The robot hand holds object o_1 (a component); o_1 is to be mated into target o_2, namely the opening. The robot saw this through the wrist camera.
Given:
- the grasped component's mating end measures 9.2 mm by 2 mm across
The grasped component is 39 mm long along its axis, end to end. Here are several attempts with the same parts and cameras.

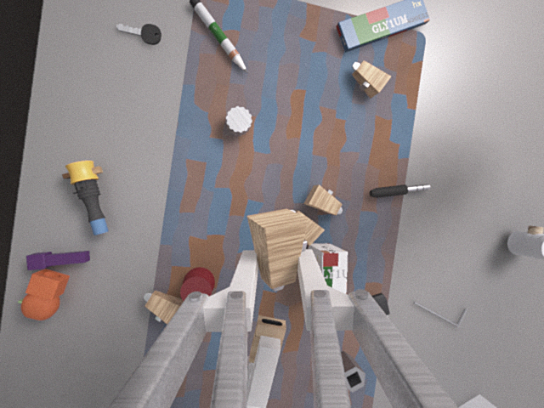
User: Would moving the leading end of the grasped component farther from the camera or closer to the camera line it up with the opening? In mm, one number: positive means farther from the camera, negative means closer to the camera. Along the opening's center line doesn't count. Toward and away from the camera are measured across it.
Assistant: -5.4

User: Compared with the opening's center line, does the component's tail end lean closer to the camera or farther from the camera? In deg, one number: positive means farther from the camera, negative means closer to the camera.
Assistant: -3.4

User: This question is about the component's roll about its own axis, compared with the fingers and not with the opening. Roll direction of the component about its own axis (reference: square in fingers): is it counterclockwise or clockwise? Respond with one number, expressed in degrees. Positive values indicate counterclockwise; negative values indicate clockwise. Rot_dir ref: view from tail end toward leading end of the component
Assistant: 28.1

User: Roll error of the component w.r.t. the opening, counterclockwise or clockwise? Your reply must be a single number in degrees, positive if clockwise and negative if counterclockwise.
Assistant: -28.1
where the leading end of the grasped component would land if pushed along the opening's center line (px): (271, 315)
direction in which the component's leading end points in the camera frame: [0.02, 0.96, 0.28]

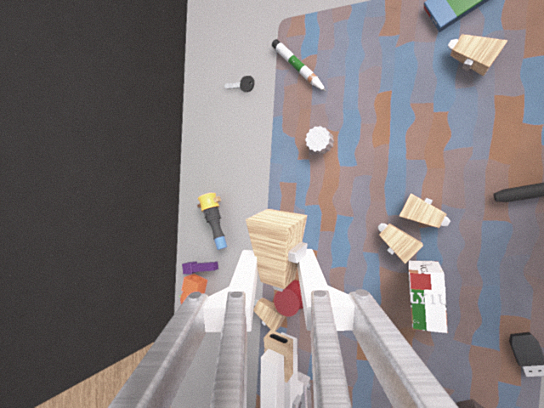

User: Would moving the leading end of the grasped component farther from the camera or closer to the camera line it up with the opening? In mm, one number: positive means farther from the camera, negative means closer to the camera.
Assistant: -0.2

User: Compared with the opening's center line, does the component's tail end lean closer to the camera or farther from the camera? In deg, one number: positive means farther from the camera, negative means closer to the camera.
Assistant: 0.1

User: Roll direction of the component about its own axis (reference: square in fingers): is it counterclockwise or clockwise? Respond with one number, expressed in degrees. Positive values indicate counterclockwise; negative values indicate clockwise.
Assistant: -31.2

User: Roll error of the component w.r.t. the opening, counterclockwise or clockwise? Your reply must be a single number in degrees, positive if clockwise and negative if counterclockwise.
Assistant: 0.0
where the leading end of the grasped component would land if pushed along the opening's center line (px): (278, 338)
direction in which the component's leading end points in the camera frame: [0.02, 0.96, 0.28]

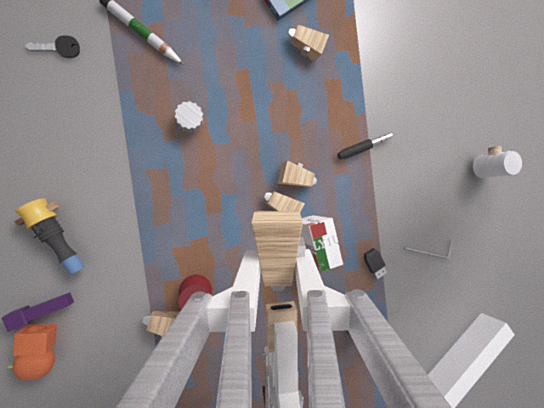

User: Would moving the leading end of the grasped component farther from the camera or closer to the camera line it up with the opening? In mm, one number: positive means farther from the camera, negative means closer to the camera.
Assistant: -6.8

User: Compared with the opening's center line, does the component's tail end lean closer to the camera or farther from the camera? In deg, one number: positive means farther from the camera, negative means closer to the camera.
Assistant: 1.6

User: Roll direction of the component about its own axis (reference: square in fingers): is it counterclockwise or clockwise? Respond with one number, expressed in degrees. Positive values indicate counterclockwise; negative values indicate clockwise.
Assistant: 0.0

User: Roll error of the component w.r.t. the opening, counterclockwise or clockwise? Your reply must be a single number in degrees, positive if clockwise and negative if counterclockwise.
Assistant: 9.2
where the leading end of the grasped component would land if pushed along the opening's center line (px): (278, 298)
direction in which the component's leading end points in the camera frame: [0.02, 0.97, 0.26]

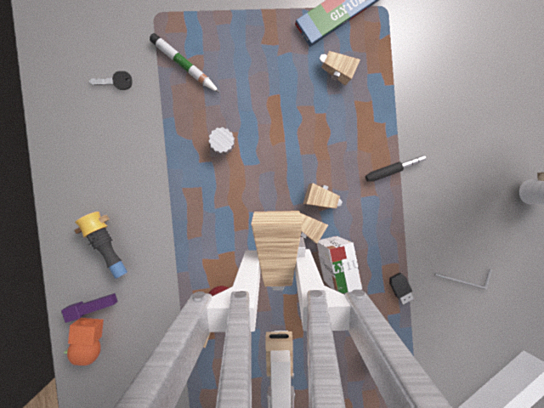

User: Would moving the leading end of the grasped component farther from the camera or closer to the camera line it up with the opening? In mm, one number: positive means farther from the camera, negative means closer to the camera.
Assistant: 0.0

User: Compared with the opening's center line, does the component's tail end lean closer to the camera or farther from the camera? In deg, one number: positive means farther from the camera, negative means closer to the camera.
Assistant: 0.0

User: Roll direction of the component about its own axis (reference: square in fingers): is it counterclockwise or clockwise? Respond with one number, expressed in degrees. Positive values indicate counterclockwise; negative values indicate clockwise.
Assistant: 0.0

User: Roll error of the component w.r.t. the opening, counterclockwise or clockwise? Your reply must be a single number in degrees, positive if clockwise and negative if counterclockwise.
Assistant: 0.0
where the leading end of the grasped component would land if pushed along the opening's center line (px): (279, 336)
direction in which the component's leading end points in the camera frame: [0.02, 0.96, 0.28]

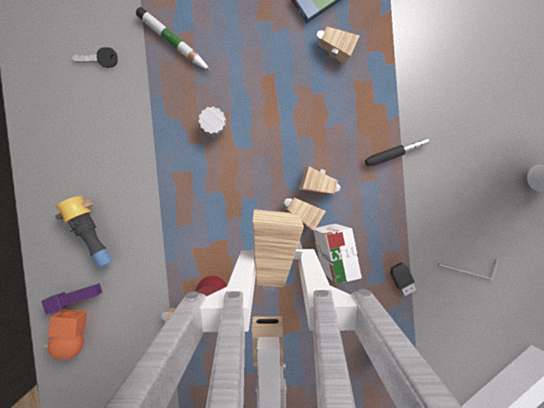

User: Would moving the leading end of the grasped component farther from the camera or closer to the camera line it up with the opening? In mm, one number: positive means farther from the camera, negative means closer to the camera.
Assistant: -12.8

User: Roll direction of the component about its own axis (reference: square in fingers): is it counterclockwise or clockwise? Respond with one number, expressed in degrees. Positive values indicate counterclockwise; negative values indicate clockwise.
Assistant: 2.0

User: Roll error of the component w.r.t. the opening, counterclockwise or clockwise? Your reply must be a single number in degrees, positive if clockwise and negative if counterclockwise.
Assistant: -2.0
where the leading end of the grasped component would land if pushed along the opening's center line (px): (269, 304)
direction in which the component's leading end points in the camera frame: [-0.11, 0.96, 0.27]

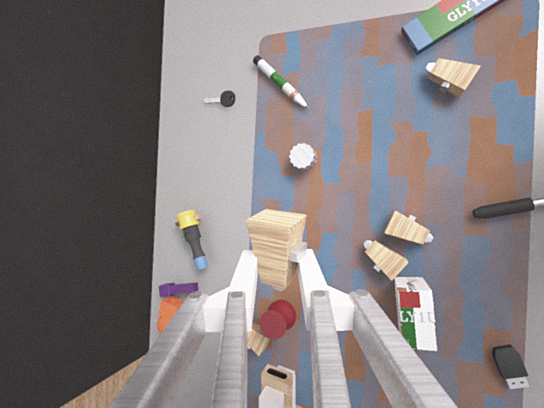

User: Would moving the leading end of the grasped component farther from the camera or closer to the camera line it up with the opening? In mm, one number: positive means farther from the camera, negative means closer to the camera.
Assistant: -12.5

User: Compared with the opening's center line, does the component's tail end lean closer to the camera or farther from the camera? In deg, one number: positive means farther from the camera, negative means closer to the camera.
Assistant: -1.9

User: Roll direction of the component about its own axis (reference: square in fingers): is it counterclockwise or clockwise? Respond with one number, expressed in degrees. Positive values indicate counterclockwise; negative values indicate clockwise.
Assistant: -27.6

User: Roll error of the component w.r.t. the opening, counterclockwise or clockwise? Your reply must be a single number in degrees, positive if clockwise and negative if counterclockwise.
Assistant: 1.8
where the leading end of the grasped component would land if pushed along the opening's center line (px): (277, 355)
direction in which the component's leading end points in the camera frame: [0.02, 0.96, 0.28]

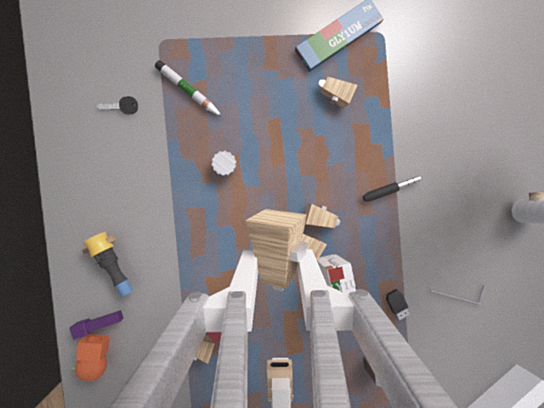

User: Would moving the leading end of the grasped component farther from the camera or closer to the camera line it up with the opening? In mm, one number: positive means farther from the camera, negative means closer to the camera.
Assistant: 5.1

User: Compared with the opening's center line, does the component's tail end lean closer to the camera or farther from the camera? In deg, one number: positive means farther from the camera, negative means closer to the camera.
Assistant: 0.0

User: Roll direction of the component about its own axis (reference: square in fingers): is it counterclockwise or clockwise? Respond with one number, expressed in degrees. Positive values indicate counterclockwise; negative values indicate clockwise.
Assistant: -26.9

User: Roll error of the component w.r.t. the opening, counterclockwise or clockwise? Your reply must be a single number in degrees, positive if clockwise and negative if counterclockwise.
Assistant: 26.9
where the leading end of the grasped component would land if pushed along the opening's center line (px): (279, 371)
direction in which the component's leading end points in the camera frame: [0.02, 0.96, 0.27]

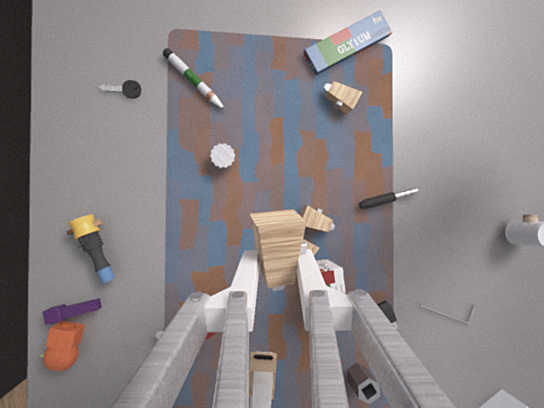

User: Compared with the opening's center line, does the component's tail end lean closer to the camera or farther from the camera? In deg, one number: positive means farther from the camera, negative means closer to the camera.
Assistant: -3.2

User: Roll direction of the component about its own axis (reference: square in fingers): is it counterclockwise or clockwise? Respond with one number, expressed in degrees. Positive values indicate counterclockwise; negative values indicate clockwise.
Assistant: 14.6

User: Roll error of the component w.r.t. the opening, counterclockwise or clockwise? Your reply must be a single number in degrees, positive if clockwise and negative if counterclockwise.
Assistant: -14.6
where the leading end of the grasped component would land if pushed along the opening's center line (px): (272, 357)
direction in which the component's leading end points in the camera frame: [0.02, 0.96, 0.28]
